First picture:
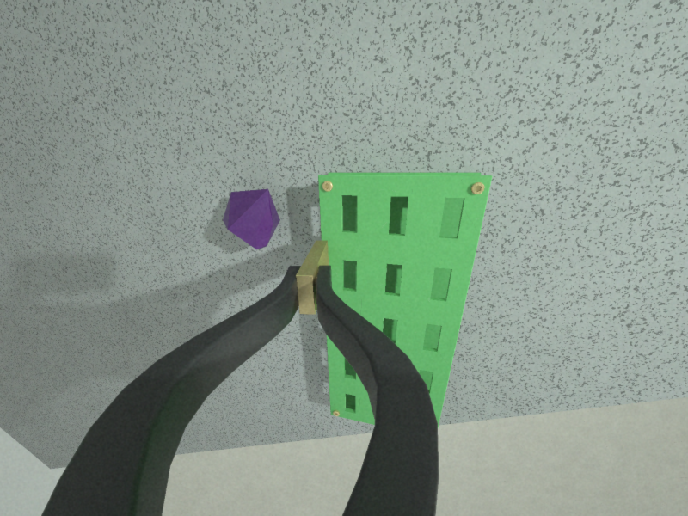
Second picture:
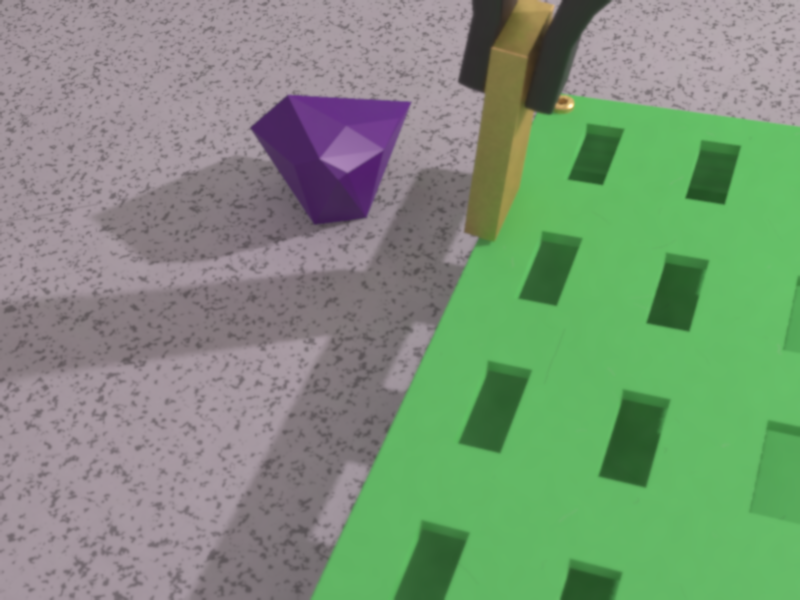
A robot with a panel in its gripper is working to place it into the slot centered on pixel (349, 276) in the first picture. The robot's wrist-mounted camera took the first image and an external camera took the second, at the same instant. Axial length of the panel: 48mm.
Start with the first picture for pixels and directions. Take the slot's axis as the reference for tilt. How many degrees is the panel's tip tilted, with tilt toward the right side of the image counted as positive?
-10°
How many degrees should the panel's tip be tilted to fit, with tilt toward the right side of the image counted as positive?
10°
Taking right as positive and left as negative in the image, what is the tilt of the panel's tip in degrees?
-10°
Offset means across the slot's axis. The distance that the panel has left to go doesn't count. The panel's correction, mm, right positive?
16.7 mm
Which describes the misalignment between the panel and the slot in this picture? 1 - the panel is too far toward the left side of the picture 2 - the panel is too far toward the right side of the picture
1
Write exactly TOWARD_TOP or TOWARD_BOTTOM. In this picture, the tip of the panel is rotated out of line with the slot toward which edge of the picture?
TOWARD_BOTTOM
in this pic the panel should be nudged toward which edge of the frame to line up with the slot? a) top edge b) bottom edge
b
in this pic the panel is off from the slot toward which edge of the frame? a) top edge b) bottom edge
a
